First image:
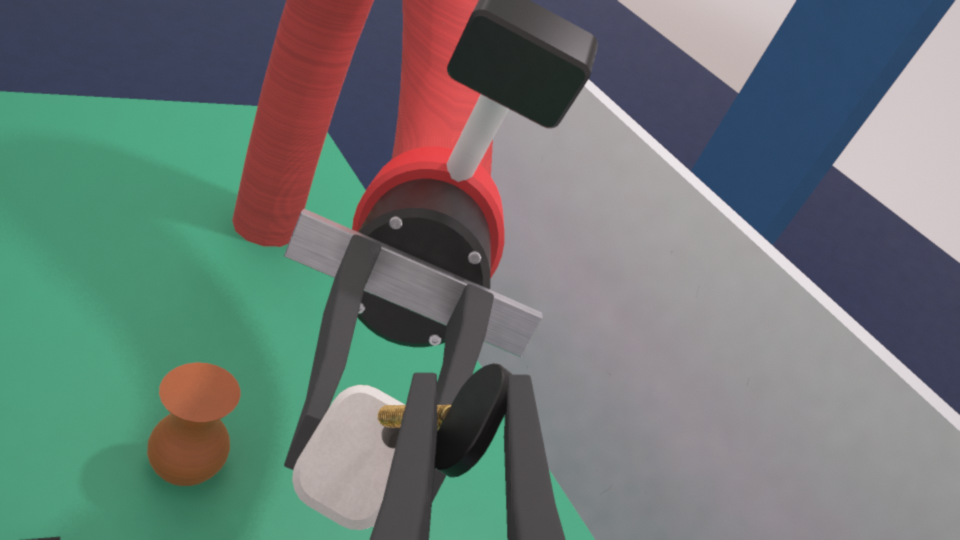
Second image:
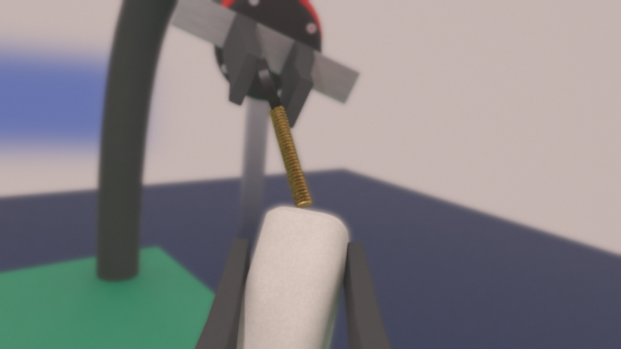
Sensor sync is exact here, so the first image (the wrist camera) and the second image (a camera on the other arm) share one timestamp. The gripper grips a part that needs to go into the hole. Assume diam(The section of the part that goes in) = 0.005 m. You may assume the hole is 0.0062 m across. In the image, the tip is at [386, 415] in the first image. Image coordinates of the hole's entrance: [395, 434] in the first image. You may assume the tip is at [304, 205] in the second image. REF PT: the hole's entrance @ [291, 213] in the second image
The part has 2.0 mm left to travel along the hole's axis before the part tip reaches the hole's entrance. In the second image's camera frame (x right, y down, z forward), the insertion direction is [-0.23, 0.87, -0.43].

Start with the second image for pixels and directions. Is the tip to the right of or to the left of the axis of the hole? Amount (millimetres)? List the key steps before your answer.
Tip at [304, 205], hole at [291, 213]
Gap along the axis ≈ 2.0 mm
Pushed straight in, it lands at [302, 212]
Its miss has a component of 10.2 px to the right
Scale that way ≈ 3.6 px/mm
Offset = 10.2 / 3.6 = 2.8 mm
So: right, 2.8 mm
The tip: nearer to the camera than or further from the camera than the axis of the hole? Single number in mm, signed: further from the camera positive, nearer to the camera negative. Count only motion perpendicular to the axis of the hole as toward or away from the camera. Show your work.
Tip at [304, 205], hole at [291, 213]
Gap along the axis ≈ 2.0 mm
Pushed straight in, it lands at [302, 212]
Its miss has a component of 4.2 px nearer to the camera
Scale that way ≈ 1.25 px/mm
Offset = 4.2 / 1.25 = 3.4 mm
So: -3.4
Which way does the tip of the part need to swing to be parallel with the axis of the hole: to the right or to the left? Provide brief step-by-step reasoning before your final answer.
Tip at [304, 205]
30 mm back along its center line: [277, 113]
If it were straight, that would be at [327, 116]
The difference has a component of 48.9 px to the left
At about 3.32 px/mm, that's 48.9 / 3.32 = 14.7 mm
Its rear end leans asin(14.7 / 30) = 29° that way, so its tip points to the right
So: left
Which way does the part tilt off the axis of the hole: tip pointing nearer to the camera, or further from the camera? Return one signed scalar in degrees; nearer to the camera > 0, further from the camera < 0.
-2
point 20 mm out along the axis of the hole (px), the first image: [387, 425]
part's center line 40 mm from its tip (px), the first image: [476, 418]
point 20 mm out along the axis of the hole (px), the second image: [308, 152]
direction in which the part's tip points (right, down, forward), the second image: [0.27, 0.90, -0.35]
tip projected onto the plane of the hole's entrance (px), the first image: [387, 416]
